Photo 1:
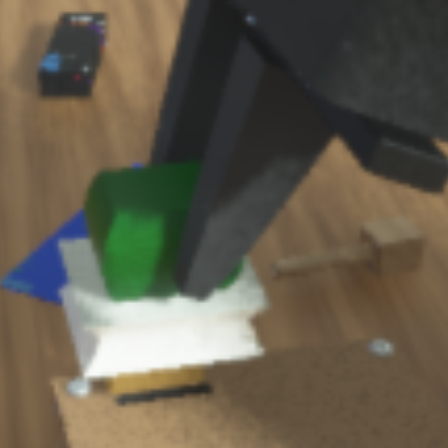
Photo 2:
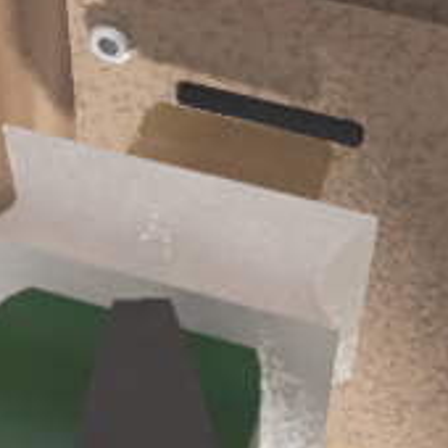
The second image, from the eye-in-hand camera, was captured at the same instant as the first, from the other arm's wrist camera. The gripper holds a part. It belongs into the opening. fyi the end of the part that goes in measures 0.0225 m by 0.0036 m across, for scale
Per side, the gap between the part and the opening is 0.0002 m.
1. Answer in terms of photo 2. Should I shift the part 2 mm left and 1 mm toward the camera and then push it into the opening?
No. That move goes the wrong way. Swing the part's tail end 5° toward the camera, pivoting on its leading end. Shift the part 2 mm right and 1 mm toward the camera. Then slide it straight in.
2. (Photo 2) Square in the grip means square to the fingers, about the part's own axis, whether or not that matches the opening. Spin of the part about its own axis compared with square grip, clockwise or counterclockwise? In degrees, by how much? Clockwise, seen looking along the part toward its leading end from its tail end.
0°
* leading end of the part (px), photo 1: [156, 383]
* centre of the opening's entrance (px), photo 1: [164, 394]
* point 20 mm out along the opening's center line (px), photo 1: [165, 324]
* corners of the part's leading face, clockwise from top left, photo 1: [108, 384], [199, 372], [203, 382], [111, 394]
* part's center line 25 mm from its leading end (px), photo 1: [160, 299]
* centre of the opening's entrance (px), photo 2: [268, 113]
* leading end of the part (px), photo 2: [241, 131]
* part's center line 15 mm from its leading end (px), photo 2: [199, 230]
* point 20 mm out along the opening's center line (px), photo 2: [212, 234]
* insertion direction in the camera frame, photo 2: [0.35, -0.78, 0.52]
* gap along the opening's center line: 4 mm
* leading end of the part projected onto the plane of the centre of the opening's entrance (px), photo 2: [251, 110]
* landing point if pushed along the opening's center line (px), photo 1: [156, 395]
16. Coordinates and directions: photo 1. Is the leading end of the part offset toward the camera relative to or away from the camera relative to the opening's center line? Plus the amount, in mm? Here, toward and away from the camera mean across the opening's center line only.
1 mm toward
